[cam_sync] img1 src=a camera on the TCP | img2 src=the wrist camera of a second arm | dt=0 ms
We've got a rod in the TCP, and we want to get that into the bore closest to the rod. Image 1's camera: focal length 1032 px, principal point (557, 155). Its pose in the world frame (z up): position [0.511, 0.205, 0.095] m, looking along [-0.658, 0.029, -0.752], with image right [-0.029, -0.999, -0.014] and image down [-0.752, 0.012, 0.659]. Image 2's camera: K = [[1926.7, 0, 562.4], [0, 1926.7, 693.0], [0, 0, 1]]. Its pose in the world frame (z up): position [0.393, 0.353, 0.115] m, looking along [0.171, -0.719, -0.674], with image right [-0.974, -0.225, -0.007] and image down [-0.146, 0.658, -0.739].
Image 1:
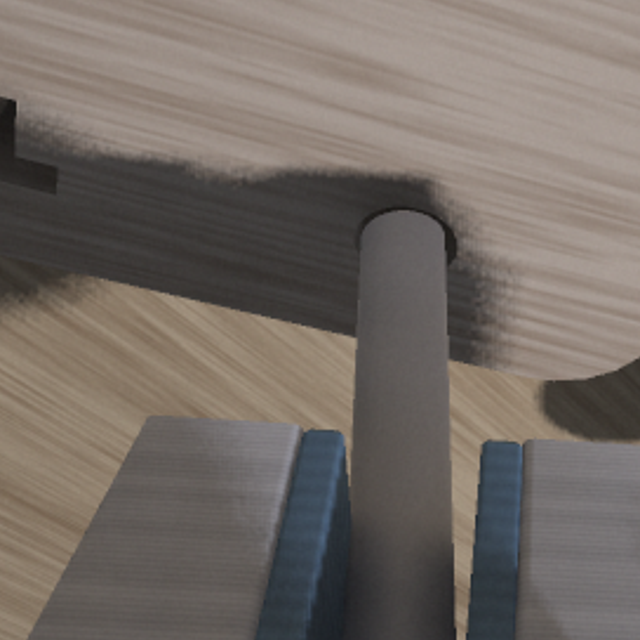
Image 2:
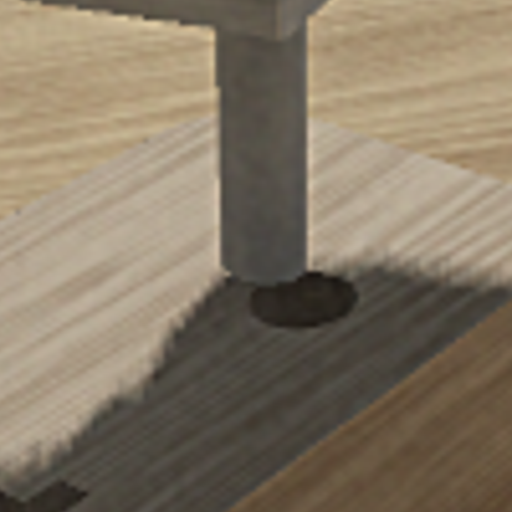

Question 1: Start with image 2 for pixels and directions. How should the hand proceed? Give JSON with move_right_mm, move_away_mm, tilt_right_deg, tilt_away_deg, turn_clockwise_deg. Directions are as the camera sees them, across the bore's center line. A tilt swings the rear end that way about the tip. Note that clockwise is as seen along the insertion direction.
{"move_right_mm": 2.9, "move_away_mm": -1.7, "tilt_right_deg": -6, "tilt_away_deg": -4, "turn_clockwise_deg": 0}
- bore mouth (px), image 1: (405, 244)
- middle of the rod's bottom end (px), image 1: (403, 232)
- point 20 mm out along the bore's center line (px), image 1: (372, 441)
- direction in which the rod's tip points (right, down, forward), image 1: [-0.10, -0.70, 0.71]
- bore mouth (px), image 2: (302, 299)
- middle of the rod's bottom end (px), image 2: (264, 273)
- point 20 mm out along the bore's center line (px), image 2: (277, 69)
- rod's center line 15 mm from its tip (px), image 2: (261, 95)
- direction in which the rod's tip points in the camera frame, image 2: [-0.08, 0.80, 0.60]
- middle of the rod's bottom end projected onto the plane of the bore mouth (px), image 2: (266, 292)
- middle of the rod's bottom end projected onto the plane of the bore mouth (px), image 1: (406, 216)
